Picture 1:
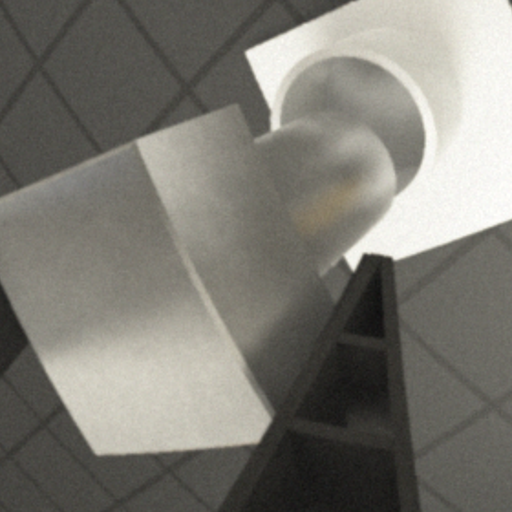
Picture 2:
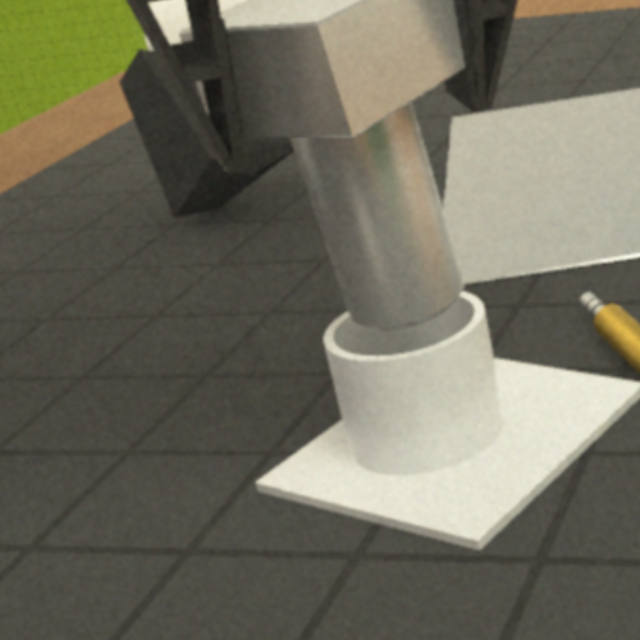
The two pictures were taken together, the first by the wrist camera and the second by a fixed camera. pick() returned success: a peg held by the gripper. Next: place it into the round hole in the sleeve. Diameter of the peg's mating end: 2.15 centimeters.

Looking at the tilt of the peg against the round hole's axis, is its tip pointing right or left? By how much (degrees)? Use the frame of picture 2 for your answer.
Right, 5.0 deg

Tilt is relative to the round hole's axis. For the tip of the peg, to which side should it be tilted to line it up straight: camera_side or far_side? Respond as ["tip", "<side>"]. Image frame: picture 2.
["tip", "camera_side"]

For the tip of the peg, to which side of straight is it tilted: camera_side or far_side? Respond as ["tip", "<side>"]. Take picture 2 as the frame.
["tip", "far_side"]

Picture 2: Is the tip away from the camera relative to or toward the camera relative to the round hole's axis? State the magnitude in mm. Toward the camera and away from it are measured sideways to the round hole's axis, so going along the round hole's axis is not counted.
Toward, 5.1 mm
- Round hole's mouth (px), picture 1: [350, 132]
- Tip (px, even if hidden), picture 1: [339, 171]
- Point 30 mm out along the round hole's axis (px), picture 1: [278, 188]
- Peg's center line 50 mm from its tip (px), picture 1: [155, 291]
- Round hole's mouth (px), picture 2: [404, 322]
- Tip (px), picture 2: [409, 305]
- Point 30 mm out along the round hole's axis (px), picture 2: [372, 172]
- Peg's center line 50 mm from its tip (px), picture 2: [328, 46]
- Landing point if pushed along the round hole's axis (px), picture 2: [415, 331]
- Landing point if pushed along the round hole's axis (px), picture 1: [350, 161]

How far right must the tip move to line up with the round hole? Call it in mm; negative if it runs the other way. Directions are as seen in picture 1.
+0.4

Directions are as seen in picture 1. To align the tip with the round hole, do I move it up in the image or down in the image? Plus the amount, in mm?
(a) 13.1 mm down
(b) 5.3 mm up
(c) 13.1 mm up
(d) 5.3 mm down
b
